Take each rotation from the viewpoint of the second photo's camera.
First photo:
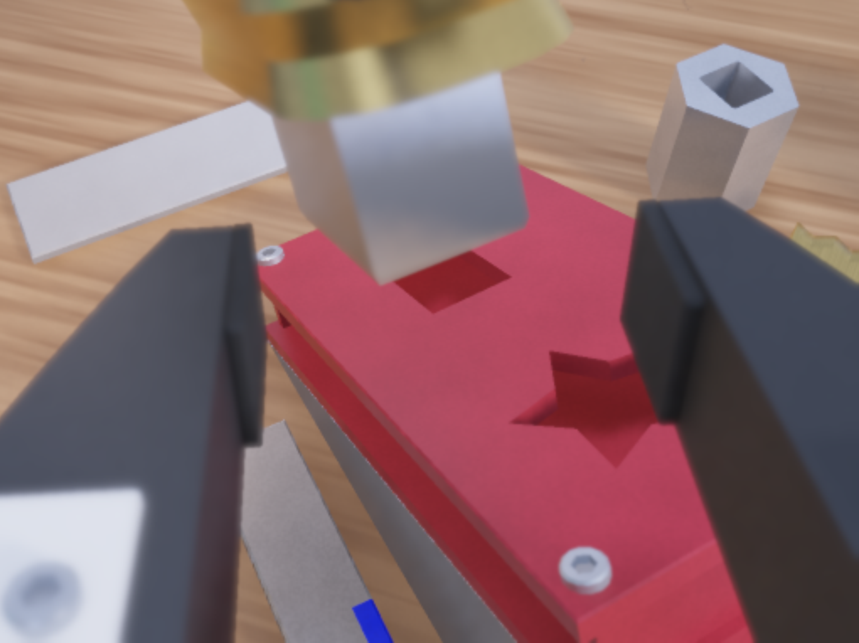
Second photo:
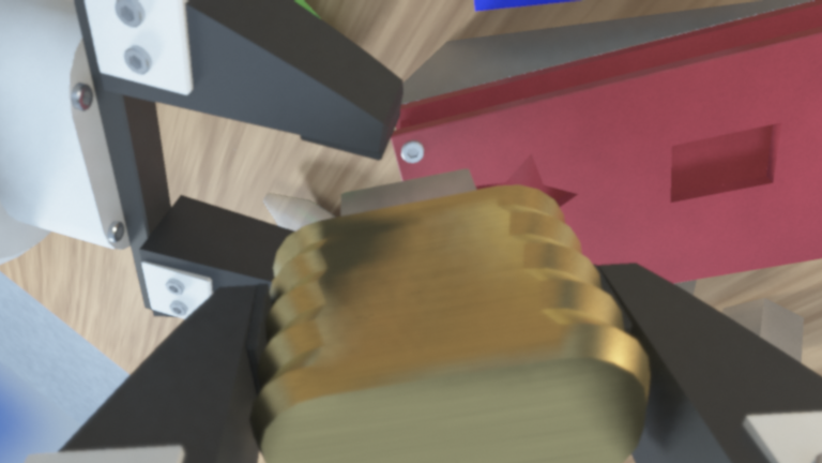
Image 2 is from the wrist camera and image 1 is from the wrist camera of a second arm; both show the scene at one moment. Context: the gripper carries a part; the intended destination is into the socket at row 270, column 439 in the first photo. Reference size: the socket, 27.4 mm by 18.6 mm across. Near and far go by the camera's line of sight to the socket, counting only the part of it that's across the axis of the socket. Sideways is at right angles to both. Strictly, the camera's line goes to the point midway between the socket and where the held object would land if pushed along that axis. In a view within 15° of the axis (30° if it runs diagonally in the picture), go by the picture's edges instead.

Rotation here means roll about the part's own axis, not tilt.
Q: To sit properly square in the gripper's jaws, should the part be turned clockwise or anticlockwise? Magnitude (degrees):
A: 8° clockwise
